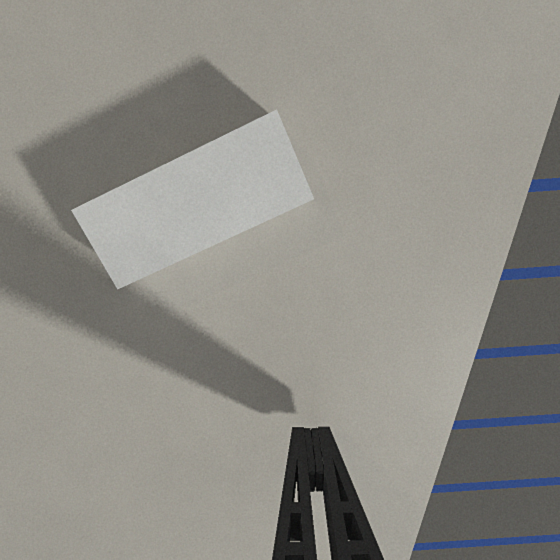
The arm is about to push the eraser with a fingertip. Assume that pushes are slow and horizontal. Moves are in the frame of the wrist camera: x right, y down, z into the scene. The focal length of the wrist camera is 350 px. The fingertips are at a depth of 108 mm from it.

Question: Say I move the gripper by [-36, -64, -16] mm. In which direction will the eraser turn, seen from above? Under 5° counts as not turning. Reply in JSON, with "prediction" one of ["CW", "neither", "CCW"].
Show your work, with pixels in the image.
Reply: The push goes from [310, 436] to [179, 221].
In the image, it goes mostly up.
The center of mass is at [198, 203].
The push's line passes left of the center of mass.
Pushing up, left of the center of mass, turns it clockwise.
Answer: {"prediction": "CW"}
